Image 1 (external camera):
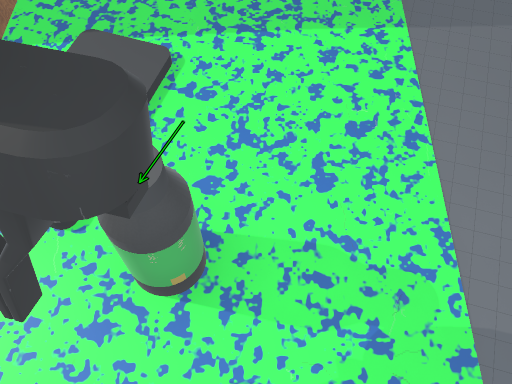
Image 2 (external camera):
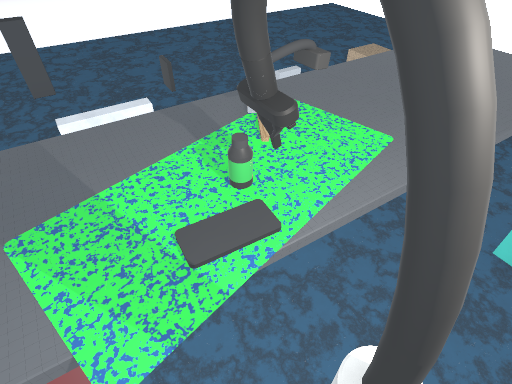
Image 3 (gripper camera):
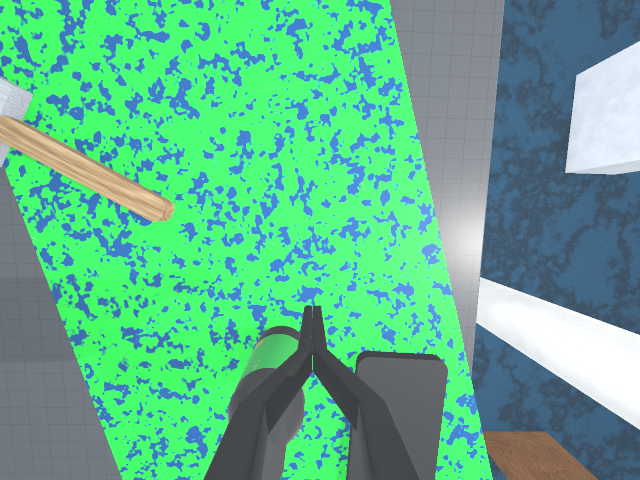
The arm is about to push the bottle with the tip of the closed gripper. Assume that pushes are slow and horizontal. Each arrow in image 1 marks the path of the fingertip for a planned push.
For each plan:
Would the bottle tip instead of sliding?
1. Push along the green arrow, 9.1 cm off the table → Yes.
